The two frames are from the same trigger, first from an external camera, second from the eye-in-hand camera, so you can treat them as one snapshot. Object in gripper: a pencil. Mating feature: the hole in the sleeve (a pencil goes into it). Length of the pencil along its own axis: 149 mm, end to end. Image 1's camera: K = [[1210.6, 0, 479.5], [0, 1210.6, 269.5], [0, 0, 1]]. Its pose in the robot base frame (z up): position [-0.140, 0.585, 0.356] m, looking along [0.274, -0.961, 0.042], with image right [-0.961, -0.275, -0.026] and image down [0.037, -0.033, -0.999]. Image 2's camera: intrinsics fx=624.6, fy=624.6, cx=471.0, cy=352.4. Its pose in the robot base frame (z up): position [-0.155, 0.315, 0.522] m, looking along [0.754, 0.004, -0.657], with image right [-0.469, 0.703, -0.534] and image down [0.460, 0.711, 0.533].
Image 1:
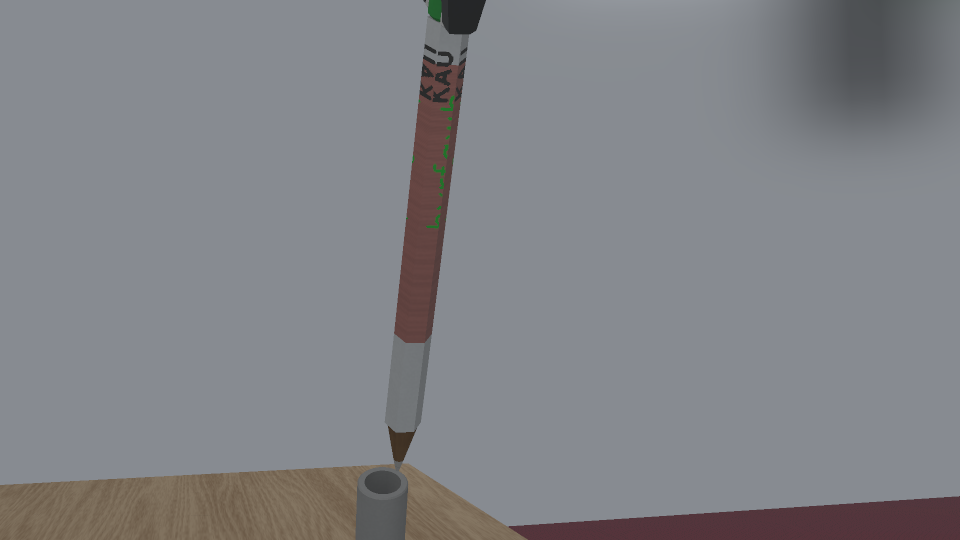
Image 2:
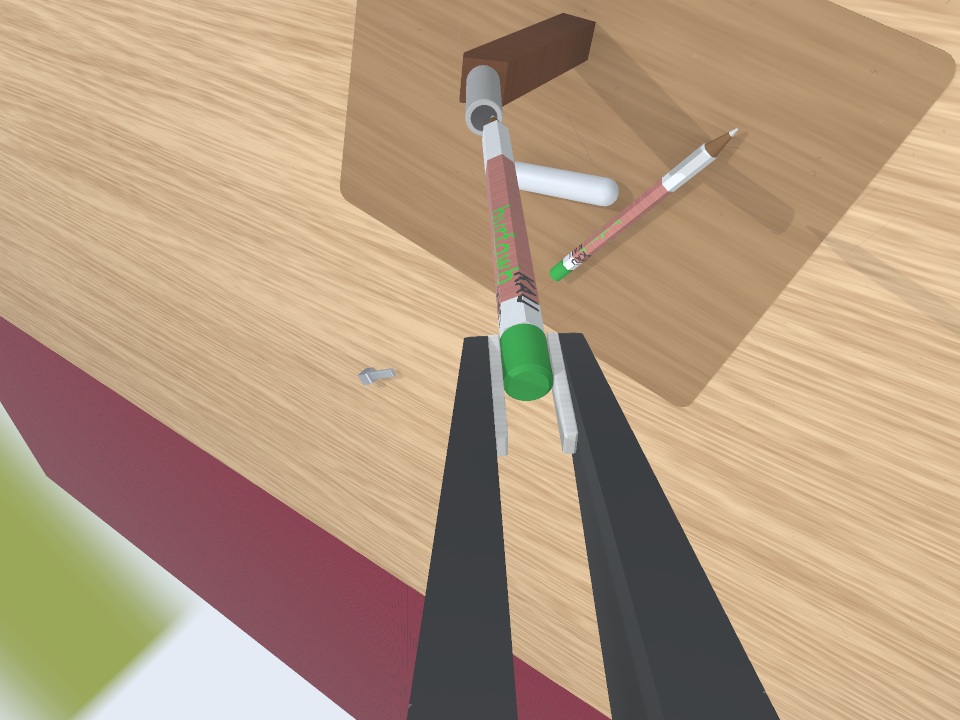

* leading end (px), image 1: (397, 470)
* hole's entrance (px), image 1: (382, 482)
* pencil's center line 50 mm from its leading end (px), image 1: (414, 323)
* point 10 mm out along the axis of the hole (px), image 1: (384, 454)
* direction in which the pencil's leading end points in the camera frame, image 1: [-0.12, 0.86, 0.50]
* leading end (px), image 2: (492, 116)
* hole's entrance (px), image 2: (484, 118)
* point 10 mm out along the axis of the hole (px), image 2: (484, 129)
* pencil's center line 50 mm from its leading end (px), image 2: (500, 173)
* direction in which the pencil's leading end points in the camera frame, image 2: [-0.02, -0.65, 0.76]
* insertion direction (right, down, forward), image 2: [0.00, -0.68, 0.73]
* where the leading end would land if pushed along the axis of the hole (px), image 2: (492, 110)
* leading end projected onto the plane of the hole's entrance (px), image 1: (396, 487)
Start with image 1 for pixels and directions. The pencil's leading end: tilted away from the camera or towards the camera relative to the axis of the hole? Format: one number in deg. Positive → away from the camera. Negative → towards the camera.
1
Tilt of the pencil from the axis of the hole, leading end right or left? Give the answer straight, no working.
left
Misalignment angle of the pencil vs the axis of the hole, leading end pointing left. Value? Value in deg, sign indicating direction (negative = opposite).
3
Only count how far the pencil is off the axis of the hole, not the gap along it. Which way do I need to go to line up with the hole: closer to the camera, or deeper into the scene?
Deeper into the scene.
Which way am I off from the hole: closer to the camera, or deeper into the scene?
Closer to the camera.
